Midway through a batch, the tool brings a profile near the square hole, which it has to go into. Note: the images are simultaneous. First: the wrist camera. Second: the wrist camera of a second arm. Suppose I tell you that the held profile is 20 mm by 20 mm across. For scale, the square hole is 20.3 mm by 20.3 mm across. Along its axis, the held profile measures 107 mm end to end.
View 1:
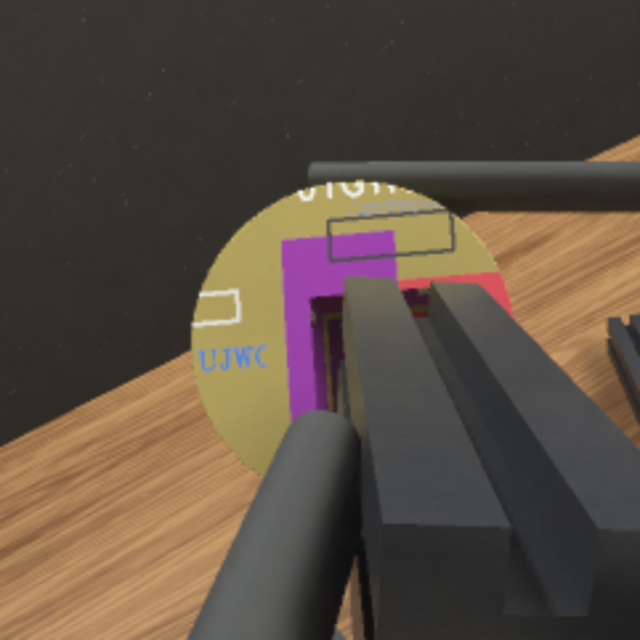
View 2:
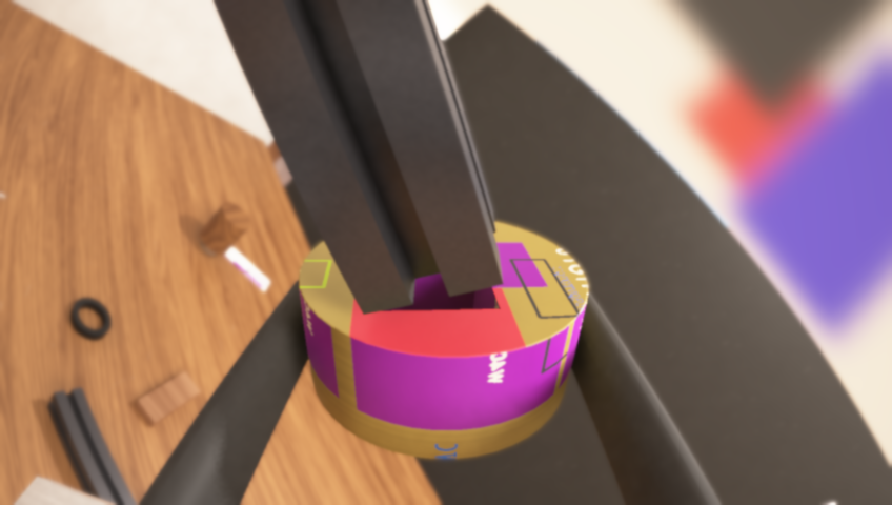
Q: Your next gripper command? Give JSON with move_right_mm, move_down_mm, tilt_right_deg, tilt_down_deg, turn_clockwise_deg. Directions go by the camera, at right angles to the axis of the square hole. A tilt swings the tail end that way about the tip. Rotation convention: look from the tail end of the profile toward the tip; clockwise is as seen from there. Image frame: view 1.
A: {"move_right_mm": -5.0, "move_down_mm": 0.6, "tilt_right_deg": -8, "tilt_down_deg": -20, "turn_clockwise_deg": -8}
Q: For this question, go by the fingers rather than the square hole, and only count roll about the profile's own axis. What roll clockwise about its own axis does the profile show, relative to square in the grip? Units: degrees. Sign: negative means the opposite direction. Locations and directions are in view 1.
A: 2
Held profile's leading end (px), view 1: (408, 346)
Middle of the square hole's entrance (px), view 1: (378, 356)
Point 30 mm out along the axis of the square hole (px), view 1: (355, 322)
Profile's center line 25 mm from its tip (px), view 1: (422, 383)
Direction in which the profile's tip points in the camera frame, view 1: [-0.14, -0.19, 0.97]
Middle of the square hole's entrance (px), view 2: (428, 277)
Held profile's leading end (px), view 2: (433, 257)
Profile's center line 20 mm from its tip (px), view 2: (387, 138)
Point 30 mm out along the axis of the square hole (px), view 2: (435, 95)
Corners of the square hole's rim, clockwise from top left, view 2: (370, 251), (478, 251), (500, 309), (365, 311)
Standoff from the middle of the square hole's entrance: 6.3 mm
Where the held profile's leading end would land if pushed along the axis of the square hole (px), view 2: (432, 293)
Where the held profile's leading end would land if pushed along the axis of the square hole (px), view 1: (411, 352)
